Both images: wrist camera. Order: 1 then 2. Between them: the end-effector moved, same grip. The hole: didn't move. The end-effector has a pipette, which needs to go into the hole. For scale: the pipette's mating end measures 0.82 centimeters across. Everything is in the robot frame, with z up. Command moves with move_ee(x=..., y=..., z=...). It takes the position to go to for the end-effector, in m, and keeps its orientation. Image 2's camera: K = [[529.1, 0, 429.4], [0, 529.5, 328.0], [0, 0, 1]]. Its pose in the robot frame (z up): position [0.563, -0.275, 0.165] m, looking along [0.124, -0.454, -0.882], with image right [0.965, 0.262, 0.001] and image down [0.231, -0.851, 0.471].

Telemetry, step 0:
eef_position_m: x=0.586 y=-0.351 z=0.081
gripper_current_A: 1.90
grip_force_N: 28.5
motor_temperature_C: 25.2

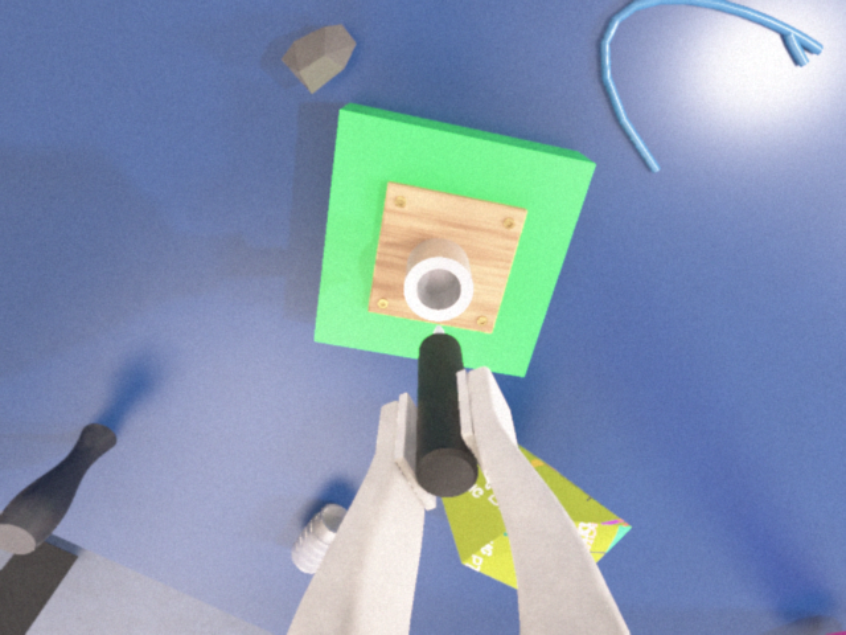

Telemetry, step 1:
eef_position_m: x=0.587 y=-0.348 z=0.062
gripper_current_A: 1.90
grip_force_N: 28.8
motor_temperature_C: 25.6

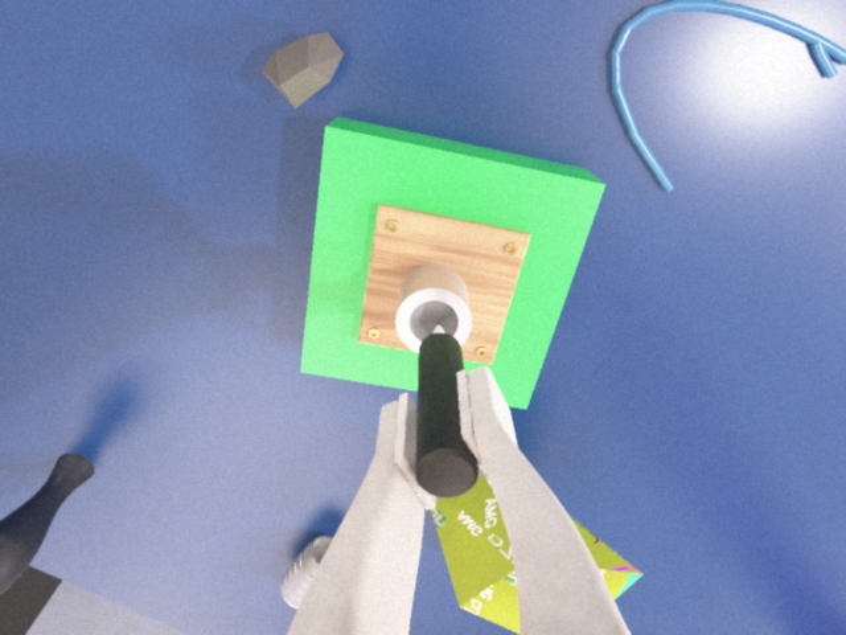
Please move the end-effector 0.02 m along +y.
move_ee(x=0.587, y=-0.328, z=0.062)

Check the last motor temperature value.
25.6 C

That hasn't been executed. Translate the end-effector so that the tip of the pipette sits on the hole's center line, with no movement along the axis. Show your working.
Now at x=0.587 y=-0.348 z=0.062
Move by x=-0.002 y=0.000 z=0.000
x: 0.587 - 0.002 = 0.585
y: -0.348 + 0.000 = -0.348
z: 0.062 + 0.000 = 0.062
So: move_ee(x=0.585, y=-0.348, z=0.062)
